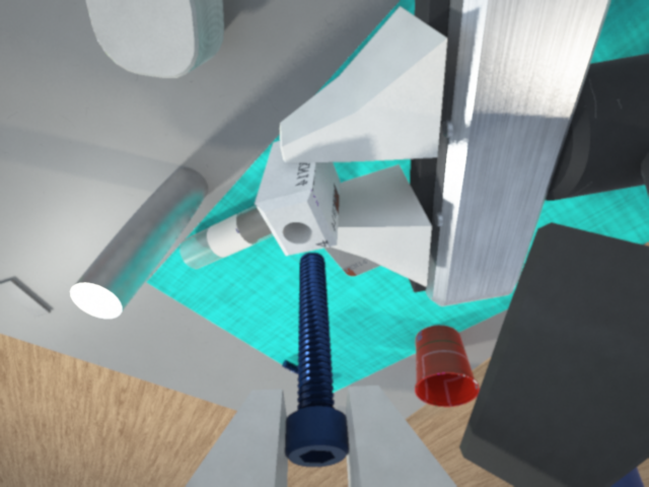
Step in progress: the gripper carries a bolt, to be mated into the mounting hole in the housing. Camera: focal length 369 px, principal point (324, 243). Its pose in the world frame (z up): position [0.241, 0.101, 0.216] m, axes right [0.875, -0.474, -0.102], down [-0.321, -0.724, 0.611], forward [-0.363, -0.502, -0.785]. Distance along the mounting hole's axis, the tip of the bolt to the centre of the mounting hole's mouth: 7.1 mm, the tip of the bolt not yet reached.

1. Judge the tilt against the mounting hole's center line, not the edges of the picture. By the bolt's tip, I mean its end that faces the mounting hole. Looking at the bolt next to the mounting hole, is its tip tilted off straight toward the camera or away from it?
Its tip is tilted off away from the camera.
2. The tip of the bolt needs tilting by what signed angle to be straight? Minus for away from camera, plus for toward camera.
+5°
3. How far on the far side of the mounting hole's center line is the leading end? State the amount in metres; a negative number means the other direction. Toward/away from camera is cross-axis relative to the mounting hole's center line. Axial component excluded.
0.004
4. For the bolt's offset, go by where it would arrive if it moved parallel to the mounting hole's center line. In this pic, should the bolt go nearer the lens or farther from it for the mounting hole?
Nearer
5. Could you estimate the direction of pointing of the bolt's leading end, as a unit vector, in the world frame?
[-0.10, 0.11, -0.99]
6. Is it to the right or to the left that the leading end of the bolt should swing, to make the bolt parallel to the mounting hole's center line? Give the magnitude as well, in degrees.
Right, 5°
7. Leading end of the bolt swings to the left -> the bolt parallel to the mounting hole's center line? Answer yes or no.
No
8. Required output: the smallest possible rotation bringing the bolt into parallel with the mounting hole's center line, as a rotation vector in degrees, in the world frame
[1, -7, -1]
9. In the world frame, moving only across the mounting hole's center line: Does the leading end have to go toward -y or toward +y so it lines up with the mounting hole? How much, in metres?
+y, 0.006 m
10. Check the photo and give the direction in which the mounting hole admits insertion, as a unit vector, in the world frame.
[0.02, 0.13, -0.99]
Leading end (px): (312, 260)
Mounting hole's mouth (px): (297, 233)
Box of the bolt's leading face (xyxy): [299, 251, 325, 269]
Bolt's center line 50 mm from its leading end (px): (316, 436)
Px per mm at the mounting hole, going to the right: 3.3
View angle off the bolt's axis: 43°
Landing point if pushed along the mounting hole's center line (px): (314, 244)
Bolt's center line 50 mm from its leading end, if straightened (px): (292, 443)
